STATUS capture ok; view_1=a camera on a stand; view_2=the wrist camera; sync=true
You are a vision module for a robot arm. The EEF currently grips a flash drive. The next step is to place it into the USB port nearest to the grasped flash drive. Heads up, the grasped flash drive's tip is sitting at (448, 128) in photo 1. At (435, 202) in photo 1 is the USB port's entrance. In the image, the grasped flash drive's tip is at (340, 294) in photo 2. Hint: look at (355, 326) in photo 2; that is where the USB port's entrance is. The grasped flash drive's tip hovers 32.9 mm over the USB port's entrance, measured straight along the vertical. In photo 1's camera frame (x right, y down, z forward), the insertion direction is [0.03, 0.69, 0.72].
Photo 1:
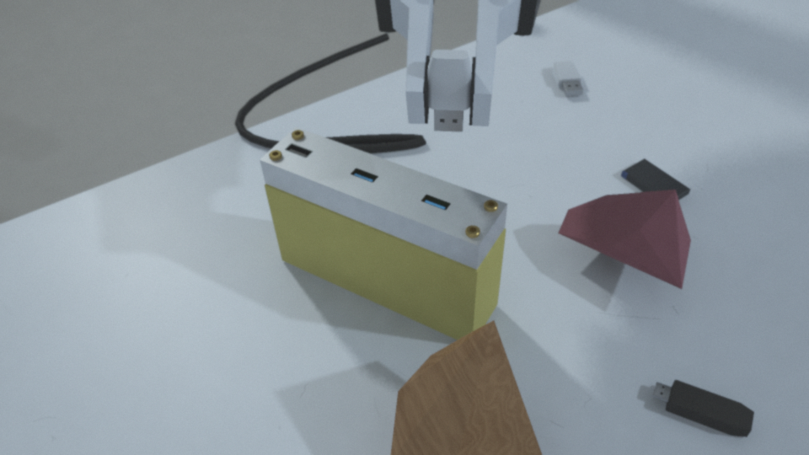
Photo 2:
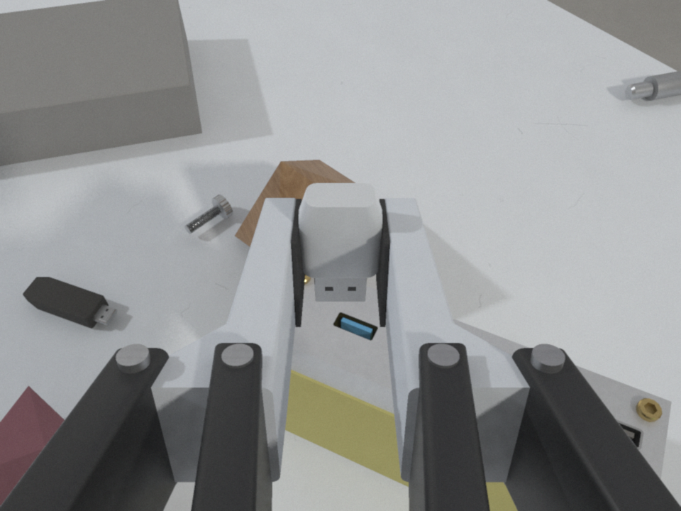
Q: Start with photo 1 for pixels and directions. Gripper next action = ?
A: Roll the flash drive 24.8° clockwise, as seen from its rear end. Move the flash drive 4.9 mm left and 10.0 mm closer to the camera. Then push it straight in.
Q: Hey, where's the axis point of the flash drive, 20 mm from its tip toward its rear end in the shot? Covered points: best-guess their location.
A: (449, 88)
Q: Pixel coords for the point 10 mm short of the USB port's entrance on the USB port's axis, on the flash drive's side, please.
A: (436, 185)
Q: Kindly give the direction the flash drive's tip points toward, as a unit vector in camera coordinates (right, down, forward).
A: [0.03, 0.69, 0.72]
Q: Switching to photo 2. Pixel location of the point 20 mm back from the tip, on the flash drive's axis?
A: (340, 243)
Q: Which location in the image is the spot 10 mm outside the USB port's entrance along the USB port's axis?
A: (356, 308)
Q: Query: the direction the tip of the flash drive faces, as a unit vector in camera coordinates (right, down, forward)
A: [0.00, 0.60, 0.80]
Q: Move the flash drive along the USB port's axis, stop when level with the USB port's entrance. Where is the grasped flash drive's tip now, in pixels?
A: (340, 357)
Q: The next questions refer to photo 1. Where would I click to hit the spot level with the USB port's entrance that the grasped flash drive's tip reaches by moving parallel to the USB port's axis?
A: (447, 186)
